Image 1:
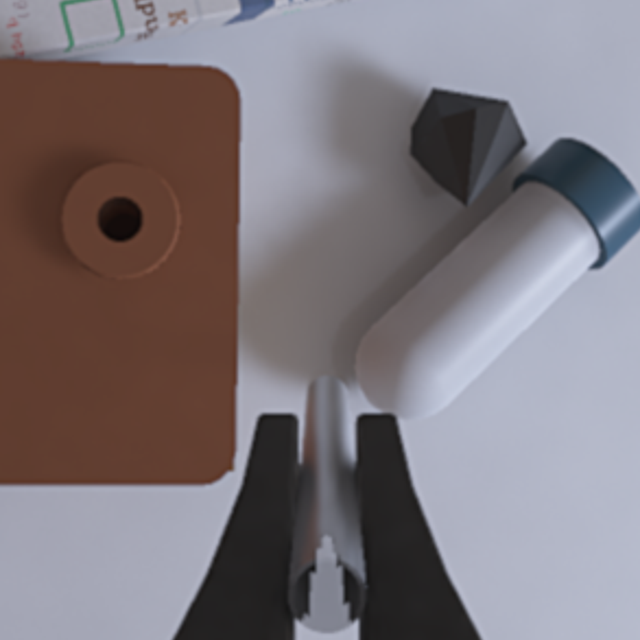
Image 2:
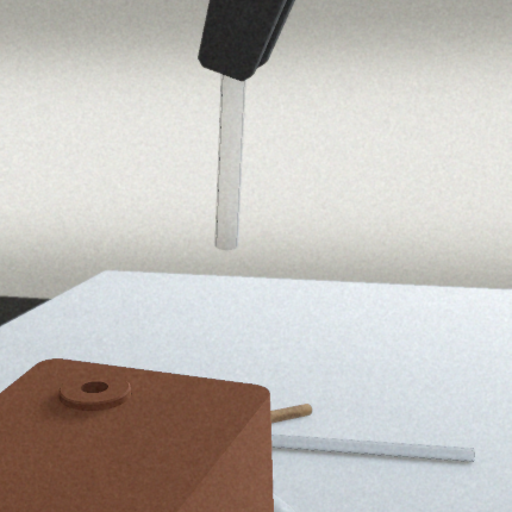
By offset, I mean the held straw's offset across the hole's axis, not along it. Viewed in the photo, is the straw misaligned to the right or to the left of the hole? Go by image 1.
Right
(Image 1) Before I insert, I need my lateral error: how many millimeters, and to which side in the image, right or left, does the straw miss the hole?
25.4 mm, right
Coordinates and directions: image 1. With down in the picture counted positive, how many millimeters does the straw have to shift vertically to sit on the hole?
-23.3 mm
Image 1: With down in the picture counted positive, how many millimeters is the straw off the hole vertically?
23.3 mm
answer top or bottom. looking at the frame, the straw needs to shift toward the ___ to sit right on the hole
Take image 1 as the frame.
top
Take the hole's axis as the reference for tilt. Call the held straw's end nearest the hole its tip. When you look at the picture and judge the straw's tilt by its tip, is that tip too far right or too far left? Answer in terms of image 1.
The tip is too far right.
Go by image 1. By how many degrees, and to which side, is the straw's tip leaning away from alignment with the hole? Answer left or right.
7 degrees, right
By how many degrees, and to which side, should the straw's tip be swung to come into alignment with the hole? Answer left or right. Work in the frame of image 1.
7 degrees, left
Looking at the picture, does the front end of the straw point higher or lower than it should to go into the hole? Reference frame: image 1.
higher
